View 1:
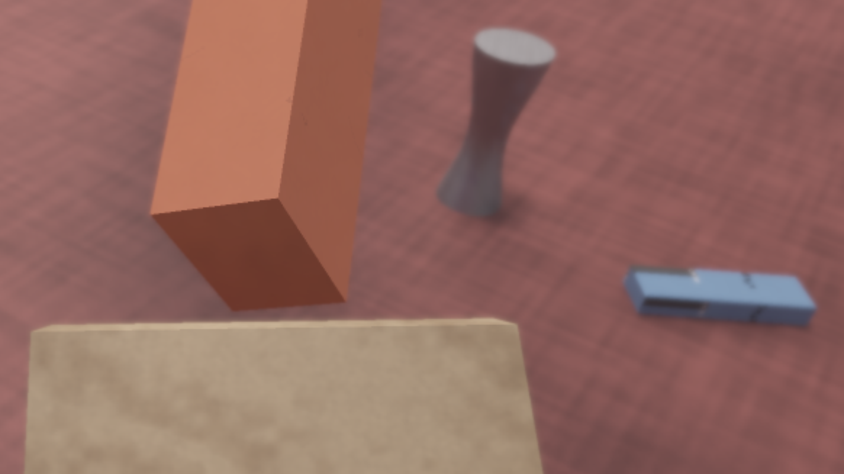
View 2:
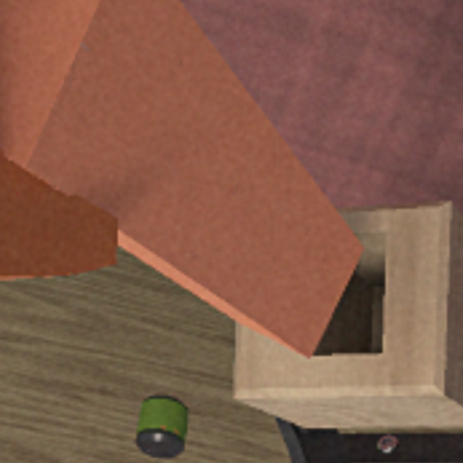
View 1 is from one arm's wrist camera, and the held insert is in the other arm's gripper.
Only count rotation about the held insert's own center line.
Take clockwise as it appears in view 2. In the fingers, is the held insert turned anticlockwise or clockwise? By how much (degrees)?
Clockwise, 25°

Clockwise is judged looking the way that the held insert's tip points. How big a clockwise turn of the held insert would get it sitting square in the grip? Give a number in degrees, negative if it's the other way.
-25

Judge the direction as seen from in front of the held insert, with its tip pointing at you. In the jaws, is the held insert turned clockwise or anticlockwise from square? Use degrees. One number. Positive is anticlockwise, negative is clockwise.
25
